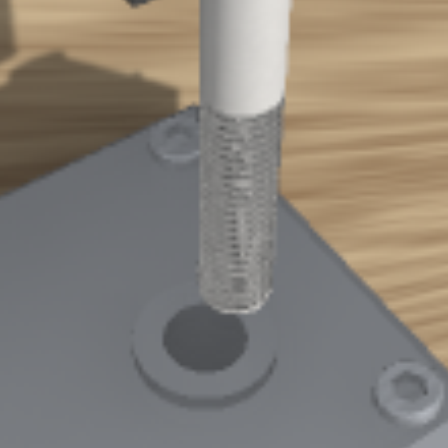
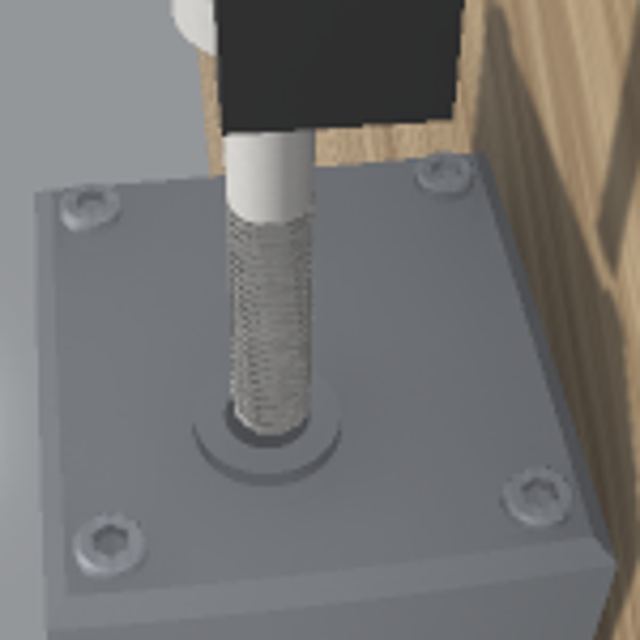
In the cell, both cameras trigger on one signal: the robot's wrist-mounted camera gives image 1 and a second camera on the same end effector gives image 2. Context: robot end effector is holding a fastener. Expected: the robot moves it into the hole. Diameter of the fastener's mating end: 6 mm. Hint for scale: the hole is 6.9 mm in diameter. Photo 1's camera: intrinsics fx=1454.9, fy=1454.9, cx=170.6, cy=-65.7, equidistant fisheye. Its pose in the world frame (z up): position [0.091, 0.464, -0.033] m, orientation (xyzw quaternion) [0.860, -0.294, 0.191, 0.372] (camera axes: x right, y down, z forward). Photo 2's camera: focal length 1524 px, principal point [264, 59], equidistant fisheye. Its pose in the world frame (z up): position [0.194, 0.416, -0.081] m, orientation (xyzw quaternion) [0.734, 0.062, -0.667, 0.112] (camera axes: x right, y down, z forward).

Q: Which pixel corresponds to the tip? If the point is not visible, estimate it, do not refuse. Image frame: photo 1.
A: [235, 286]

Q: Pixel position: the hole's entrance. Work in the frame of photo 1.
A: [205, 337]

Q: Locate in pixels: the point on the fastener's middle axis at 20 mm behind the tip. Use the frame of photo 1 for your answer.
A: [241, 113]

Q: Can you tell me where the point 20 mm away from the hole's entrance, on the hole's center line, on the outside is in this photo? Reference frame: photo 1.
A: [207, 177]

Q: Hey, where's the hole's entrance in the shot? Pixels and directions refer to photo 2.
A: [267, 414]

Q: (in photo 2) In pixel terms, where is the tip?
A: [272, 405]

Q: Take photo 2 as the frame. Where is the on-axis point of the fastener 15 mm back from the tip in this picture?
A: [270, 273]

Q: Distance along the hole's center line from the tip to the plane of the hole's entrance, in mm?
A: 5 mm

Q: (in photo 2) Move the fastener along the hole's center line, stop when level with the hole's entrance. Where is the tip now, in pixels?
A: [272, 442]

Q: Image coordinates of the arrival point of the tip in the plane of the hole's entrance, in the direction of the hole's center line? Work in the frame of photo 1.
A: [233, 321]

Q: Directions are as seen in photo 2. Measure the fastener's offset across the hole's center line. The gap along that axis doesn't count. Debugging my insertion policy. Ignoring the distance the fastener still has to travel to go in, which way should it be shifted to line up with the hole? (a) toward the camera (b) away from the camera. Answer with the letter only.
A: b

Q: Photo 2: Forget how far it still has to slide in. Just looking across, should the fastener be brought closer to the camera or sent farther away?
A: farther away

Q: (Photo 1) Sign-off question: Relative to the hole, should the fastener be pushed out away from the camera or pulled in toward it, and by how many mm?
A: In toward the camera, 2 mm

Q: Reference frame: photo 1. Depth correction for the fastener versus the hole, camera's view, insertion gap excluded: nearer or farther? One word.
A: nearer

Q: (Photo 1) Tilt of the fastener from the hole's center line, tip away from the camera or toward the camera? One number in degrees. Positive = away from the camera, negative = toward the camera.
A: 0
